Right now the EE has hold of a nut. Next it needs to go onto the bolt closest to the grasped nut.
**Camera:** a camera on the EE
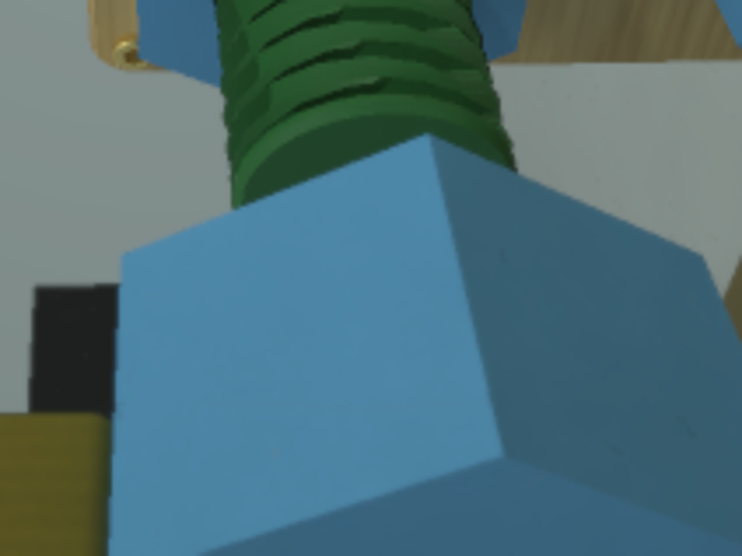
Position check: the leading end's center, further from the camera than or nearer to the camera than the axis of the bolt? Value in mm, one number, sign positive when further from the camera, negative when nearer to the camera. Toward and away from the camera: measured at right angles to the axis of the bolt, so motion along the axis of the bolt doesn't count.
-2
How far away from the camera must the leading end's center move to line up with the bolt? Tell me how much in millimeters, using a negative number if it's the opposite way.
2
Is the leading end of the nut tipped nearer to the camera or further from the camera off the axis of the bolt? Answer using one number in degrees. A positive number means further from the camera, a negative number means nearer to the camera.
6.0
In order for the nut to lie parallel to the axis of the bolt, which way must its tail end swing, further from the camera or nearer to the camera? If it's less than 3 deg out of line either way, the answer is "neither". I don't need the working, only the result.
Further
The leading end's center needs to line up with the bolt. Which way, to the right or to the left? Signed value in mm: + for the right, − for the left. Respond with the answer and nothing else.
1
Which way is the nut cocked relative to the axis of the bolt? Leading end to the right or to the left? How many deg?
Right, 0.3 deg
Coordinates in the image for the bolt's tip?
(376, 201)
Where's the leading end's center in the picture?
(396, 357)
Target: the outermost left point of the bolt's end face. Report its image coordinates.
(243, 220)
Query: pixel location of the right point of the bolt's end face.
(512, 182)
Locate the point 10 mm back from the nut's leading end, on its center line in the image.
(421, 503)
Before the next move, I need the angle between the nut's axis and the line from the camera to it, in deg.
55.9 deg
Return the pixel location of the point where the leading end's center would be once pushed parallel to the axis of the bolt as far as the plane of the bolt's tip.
(367, 188)
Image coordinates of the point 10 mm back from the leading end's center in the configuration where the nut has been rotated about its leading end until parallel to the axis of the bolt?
(423, 511)
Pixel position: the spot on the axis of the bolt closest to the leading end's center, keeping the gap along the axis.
(407, 370)
